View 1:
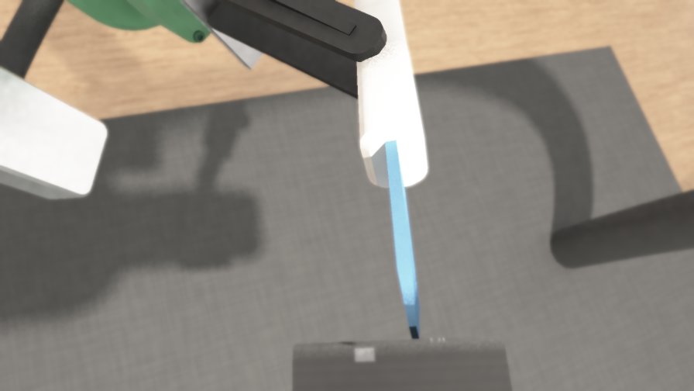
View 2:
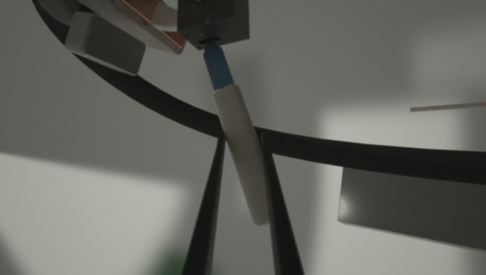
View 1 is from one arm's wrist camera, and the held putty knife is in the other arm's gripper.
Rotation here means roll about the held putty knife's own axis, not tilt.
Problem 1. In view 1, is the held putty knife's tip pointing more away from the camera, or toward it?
Toward
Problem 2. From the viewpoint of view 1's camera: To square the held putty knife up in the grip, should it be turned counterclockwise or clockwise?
Counterclockwise
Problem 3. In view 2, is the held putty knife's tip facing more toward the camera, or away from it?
Away
